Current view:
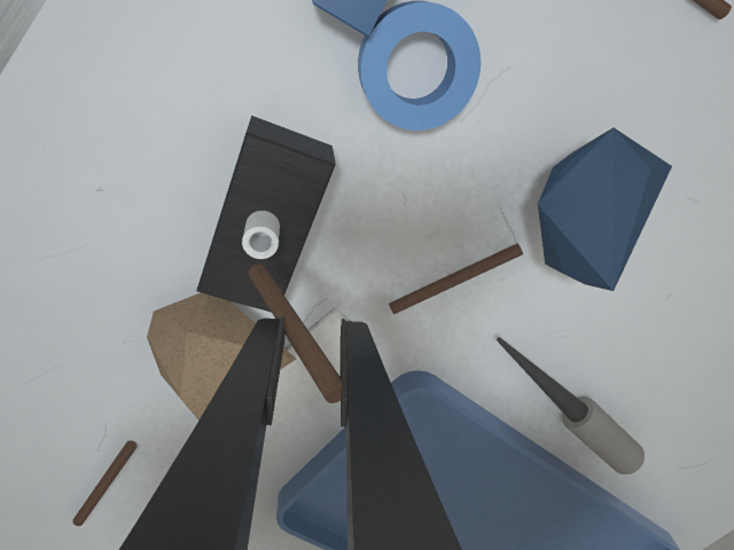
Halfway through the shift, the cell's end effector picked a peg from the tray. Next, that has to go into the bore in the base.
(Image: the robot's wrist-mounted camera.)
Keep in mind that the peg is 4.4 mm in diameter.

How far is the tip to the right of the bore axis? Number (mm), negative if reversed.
0.3
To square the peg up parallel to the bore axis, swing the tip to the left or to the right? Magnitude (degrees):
Right, 20°
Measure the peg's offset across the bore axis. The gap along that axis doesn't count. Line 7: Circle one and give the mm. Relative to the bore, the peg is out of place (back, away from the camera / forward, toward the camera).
Back, away from the camera, 1.0 mm
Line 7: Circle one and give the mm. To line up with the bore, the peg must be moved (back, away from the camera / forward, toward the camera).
Forward, toward the camera, 1.0 mm
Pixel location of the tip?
[257, 272]
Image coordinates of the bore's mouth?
[260, 242]
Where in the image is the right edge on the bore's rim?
[271, 244]
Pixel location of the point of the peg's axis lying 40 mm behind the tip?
[317, 364]
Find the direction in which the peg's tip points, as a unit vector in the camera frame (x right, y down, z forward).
[-0.44, -0.44, 0.78]
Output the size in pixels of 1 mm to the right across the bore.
3.8
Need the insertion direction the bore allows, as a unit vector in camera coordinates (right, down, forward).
[-0.10, -0.47, 0.88]
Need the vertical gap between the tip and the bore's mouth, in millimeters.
14.8 mm
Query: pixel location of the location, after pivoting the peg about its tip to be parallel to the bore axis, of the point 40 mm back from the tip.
[242, 374]
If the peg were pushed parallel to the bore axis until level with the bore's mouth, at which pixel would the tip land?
[261, 246]
